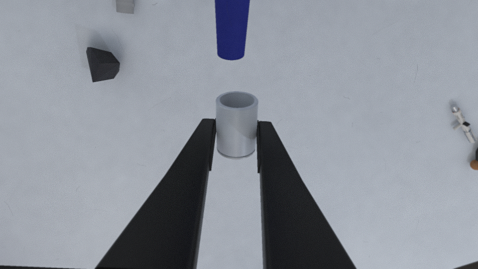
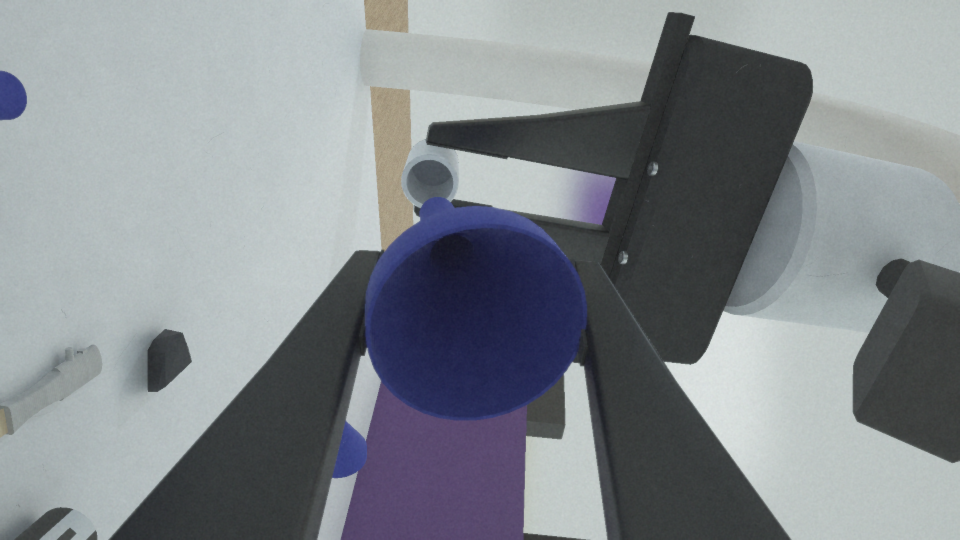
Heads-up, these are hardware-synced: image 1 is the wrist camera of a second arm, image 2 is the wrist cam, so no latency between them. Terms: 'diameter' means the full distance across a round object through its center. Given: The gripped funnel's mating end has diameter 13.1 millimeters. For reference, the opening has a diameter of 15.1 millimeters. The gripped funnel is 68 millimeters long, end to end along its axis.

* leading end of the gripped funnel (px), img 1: (230, 53)
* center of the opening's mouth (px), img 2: (429, 182)

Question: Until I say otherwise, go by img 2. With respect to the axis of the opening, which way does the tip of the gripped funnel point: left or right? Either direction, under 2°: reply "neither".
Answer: left
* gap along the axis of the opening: 21 mm
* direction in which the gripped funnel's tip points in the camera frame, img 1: [-0.04, 0.75, 0.66]
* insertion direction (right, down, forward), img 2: [-0.03, -0.41, 0.91]
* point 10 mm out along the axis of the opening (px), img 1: (237, 77)

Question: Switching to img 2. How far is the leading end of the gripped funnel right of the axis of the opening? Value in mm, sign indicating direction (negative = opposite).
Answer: 3

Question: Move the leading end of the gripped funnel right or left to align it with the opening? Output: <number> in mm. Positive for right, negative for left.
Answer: -3
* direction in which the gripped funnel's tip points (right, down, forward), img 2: [-0.18, -0.41, 0.89]
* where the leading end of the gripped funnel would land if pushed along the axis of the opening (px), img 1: (230, 103)
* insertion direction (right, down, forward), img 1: [-0.02, 0.84, 0.54]
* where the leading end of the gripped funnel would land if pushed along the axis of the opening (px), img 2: (439, 192)

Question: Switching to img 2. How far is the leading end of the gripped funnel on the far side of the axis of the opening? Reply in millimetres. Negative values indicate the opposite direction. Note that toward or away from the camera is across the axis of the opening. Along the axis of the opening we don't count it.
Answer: 3

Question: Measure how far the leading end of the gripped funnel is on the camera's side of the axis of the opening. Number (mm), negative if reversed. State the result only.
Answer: -3
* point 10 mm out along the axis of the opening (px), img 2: (428, 191)

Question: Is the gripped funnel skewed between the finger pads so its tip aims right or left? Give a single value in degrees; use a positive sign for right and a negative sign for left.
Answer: -11
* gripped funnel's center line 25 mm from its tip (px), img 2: (448, 245)
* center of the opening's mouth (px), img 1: (237, 99)
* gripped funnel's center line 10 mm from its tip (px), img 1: (231, 28)
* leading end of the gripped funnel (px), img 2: (437, 213)

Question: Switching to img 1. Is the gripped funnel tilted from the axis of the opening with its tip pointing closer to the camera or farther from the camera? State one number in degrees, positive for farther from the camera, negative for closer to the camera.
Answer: 9
